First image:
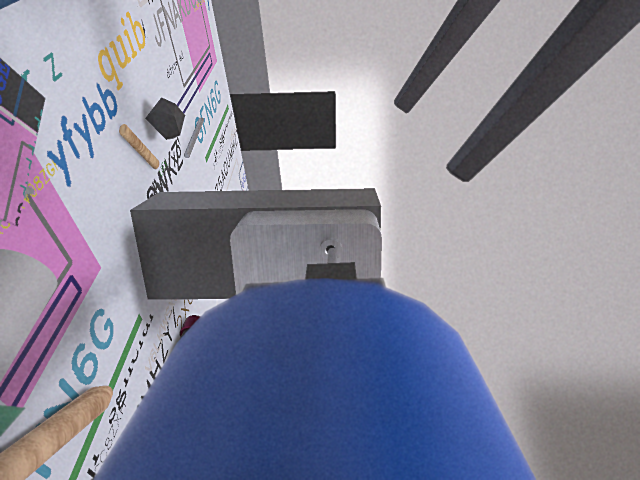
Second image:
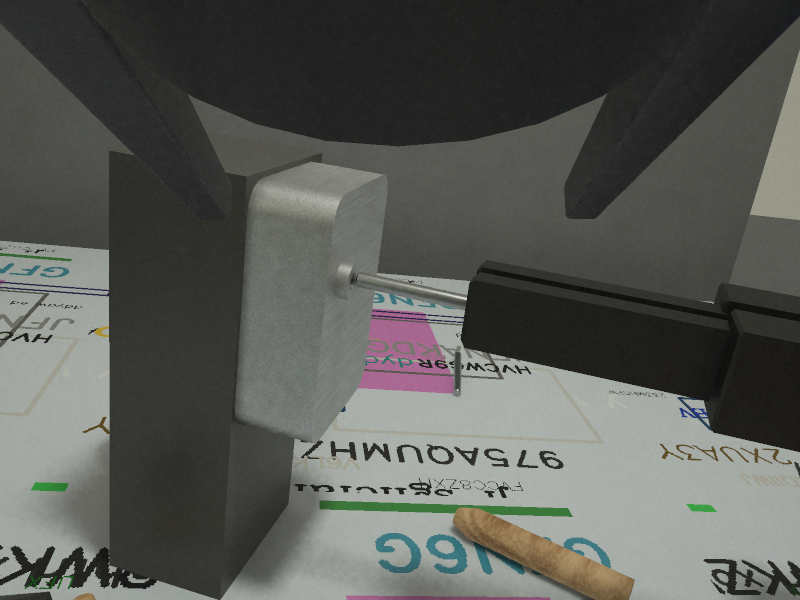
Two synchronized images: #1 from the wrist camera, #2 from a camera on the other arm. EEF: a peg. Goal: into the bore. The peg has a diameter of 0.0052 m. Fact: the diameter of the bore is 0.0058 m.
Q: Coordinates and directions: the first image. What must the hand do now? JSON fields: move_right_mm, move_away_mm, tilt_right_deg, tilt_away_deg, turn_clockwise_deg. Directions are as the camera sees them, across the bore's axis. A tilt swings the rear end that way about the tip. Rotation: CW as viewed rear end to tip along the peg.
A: {"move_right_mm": -1.1, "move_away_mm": -0.2, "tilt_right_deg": 1, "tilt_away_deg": -1, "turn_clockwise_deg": 0}
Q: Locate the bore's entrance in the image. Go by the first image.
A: [330, 250]
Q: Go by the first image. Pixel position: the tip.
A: [332, 251]
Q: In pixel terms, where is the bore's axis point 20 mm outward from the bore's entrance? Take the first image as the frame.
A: [330, 263]
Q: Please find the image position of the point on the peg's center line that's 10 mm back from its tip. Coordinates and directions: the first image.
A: [332, 258]
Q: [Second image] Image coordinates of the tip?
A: [357, 278]
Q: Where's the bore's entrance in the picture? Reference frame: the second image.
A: [353, 281]
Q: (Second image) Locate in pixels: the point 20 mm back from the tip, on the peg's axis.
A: [414, 291]
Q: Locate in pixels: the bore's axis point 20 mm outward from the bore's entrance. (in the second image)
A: [409, 293]
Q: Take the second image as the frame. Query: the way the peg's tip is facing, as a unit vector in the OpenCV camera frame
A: [-0.96, -0.22, 0.18]
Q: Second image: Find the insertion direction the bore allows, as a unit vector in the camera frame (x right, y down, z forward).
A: [-0.96, -0.21, 0.20]
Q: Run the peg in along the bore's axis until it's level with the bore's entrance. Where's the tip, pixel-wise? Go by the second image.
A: [353, 278]
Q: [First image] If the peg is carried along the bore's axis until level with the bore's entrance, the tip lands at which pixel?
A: [332, 250]
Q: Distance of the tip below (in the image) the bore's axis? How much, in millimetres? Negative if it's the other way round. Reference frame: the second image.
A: -1.2
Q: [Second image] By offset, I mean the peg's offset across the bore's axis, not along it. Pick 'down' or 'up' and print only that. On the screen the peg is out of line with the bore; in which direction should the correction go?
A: down
